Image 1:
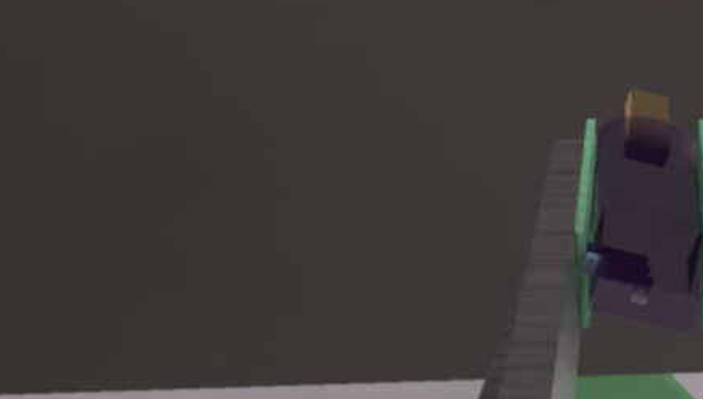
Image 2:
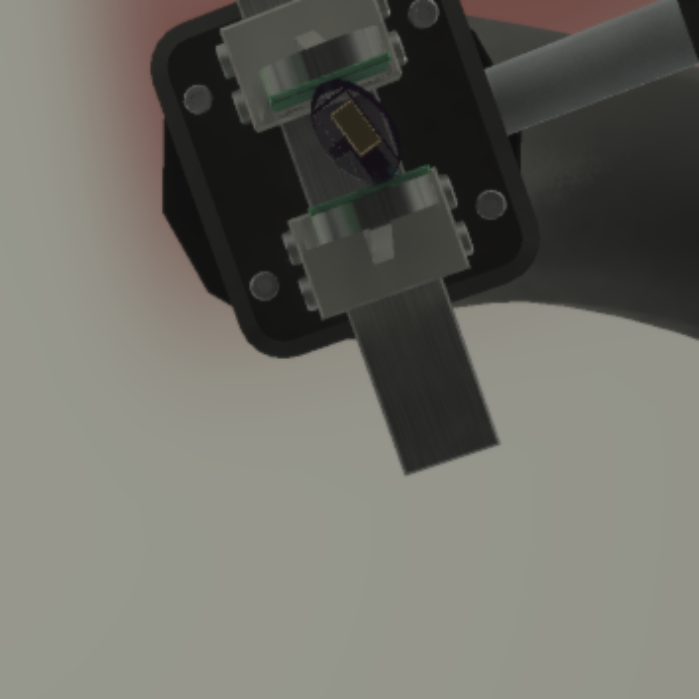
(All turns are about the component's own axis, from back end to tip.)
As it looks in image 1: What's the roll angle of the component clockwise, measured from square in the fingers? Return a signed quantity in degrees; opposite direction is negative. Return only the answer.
17
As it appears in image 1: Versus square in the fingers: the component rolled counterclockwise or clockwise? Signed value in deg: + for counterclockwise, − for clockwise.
-17
